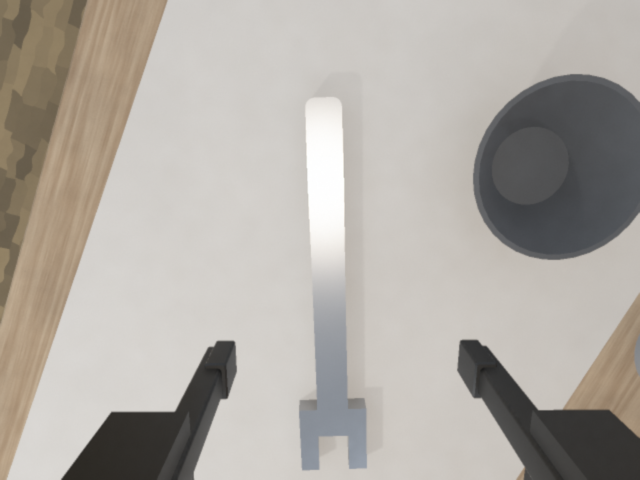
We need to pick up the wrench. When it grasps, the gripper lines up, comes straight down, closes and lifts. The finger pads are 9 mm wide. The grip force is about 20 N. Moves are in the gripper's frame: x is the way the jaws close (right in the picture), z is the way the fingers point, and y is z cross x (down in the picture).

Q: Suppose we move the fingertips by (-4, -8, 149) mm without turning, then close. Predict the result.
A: The fingers miss it, and close on air.

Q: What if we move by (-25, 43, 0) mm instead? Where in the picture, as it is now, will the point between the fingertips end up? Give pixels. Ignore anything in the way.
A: (277, 464)

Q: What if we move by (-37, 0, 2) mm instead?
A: (238, 354)
